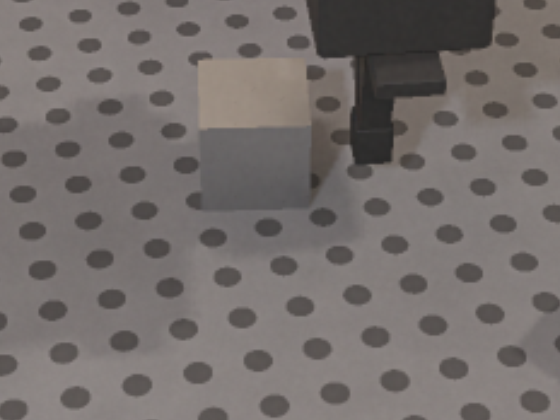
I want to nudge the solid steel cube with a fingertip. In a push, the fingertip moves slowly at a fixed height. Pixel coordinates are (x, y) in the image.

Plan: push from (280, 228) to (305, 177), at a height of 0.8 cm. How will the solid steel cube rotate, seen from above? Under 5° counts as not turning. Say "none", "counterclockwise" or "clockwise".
counterclockwise
